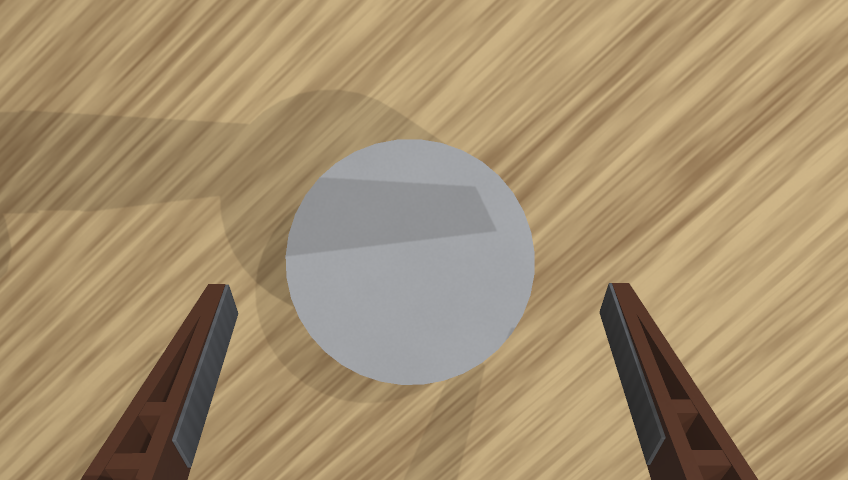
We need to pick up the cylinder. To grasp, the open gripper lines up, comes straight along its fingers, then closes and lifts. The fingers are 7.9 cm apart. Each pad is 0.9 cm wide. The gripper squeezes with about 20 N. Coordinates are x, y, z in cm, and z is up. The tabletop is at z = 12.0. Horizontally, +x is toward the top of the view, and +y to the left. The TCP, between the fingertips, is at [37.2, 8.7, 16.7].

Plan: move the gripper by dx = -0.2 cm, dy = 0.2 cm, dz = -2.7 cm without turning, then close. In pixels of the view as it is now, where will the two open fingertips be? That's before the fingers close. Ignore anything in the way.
[261, 283] and [563, 282]

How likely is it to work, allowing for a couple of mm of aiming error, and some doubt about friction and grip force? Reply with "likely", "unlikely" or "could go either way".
likely

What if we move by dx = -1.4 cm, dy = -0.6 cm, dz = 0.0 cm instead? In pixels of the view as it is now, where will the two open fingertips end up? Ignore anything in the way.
[262, 363] and [626, 362]

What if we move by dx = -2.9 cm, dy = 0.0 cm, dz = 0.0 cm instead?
[239, 429] and [598, 427]
